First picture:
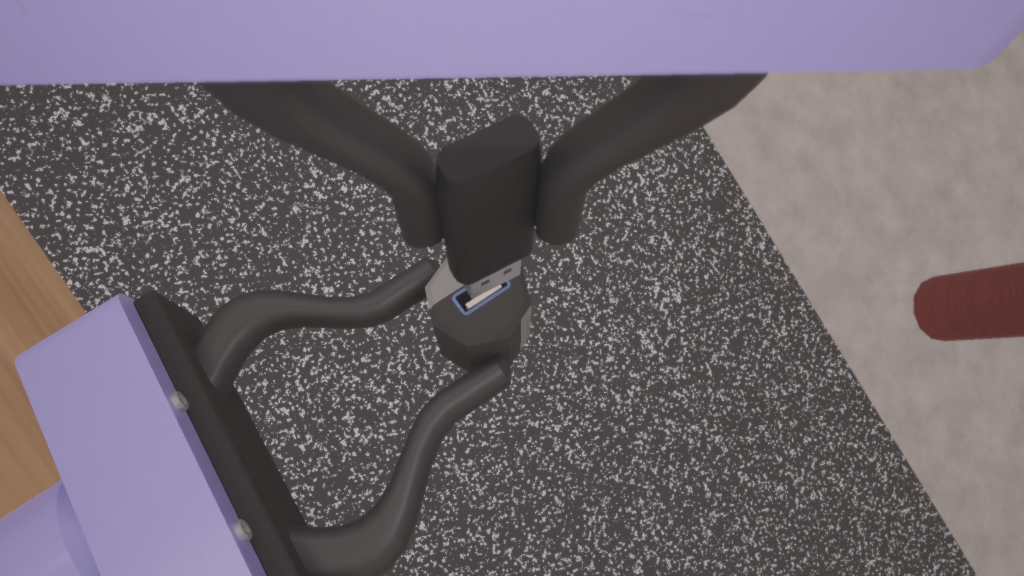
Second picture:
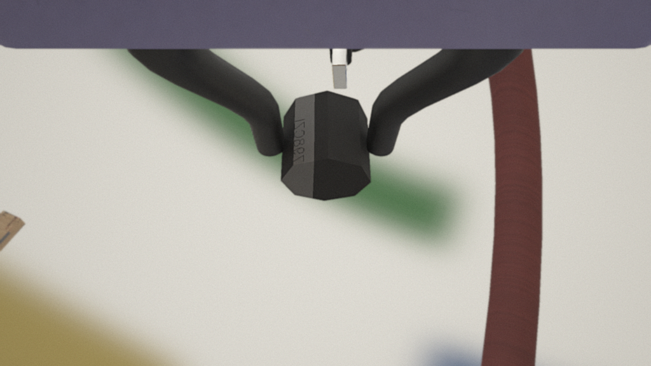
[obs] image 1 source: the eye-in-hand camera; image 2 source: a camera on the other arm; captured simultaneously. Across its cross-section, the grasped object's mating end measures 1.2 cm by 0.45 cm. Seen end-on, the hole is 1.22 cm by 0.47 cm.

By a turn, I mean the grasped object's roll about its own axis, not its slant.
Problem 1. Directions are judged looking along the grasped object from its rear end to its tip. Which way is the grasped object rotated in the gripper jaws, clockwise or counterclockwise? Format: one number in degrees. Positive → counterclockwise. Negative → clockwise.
27.6

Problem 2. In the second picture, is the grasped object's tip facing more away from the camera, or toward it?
toward
